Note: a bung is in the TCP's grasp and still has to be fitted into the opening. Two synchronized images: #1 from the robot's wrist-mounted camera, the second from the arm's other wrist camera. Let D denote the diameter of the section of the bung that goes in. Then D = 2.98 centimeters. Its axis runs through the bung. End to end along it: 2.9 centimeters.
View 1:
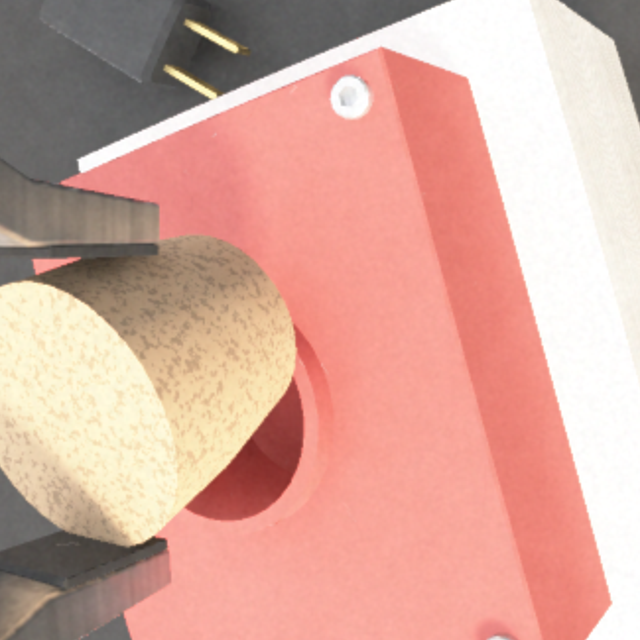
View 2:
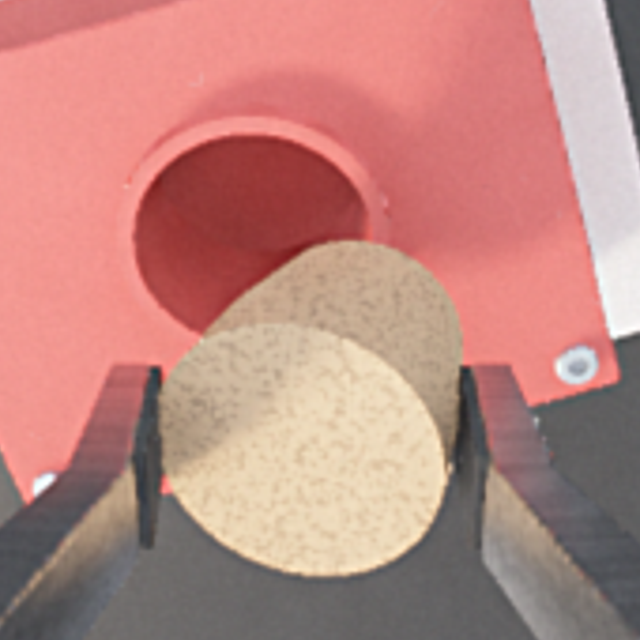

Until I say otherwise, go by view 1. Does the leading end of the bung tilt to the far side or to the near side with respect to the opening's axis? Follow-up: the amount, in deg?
near side, 6°

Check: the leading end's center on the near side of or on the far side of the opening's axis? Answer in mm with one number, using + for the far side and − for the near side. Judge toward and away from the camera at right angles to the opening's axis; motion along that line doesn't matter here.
-11

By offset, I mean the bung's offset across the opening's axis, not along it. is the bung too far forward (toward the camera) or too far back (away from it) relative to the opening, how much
too far forward, 11 mm

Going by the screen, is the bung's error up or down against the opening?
The error is up on the screen.

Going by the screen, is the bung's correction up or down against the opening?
The correction is down on the screen.

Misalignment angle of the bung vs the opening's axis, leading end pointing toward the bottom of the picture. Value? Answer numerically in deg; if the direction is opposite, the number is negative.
-15

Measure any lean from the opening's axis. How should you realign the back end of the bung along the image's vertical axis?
Tilt it up
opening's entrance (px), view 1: [211, 415]
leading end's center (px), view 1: [213, 327]
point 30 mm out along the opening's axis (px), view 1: [65, 453]
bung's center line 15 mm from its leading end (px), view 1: [139, 372]
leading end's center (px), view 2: [362, 333]
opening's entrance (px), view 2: [252, 244]
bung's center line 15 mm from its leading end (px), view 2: [329, 393]
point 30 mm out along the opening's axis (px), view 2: [241, 369]
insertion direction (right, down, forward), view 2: [0.00, -0.26, 0.97]
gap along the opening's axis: 10 mm
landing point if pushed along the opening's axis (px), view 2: [359, 296]
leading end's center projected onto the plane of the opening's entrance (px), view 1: [253, 322]

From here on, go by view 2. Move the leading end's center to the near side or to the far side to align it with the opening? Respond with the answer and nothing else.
near side

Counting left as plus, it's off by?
-14 mm

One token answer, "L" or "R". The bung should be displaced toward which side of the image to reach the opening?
L
